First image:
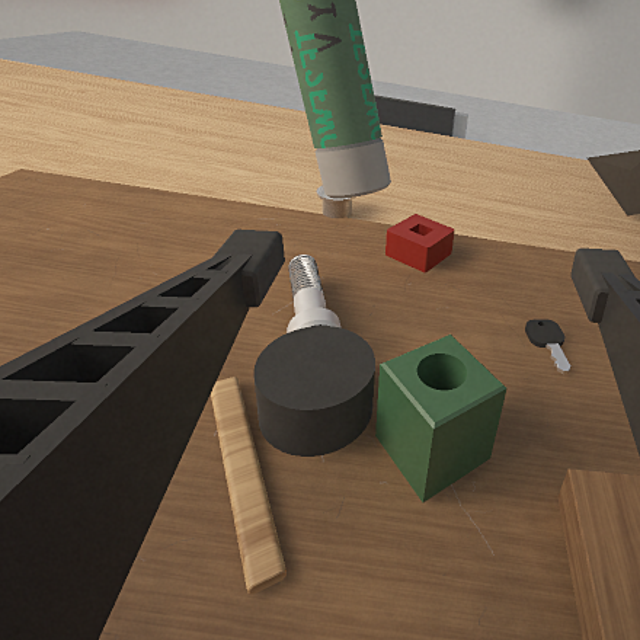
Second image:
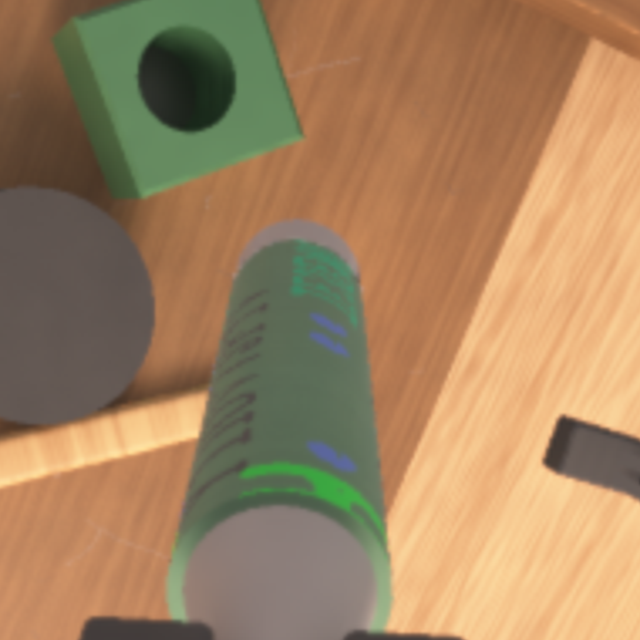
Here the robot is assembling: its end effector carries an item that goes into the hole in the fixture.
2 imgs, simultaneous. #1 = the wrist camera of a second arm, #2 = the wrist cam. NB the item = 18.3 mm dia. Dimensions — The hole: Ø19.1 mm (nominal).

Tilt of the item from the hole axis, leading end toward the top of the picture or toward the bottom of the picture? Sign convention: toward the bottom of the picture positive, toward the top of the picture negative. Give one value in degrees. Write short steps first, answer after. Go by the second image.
Leading end at (297,281)
50 mm back along its center line: (291,393)
If it were straight, that would be at (415,308)
The difference has a component of 83.9 px toward the bottom of the picture
At about 8.95 px/mm, that's 83.9 / 8.95 = 9.4 mm
Its back end leans asin(9.4 / 50) = 11° that way, so its leading end points toward the top of the picture
So: -11
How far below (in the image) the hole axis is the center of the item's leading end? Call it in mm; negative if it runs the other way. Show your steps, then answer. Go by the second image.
Leading end at (297,281), hole at (187,79)
Gap along the axis ≈ 75.7 mm
Pushed straight in, it lands at (196,258)
Its miss has a component of 179.2 px toward the bottom of the picture
Scale that way ≈ 5.42 px/mm
Offset = 179.2 / 5.42 = 33.1 mm
So: 33.1
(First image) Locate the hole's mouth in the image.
(442,371)
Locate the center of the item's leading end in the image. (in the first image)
(359,190)
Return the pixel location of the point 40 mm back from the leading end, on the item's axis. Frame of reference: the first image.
(326,38)
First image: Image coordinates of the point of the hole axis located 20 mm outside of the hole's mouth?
(448,329)
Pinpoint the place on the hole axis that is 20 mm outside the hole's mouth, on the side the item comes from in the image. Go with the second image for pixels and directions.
(208,70)
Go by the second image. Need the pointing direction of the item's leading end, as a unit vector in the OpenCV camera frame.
[-0.03, -0.47, 0.88]
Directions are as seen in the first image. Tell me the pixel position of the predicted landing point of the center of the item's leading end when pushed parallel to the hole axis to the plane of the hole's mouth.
(353,386)
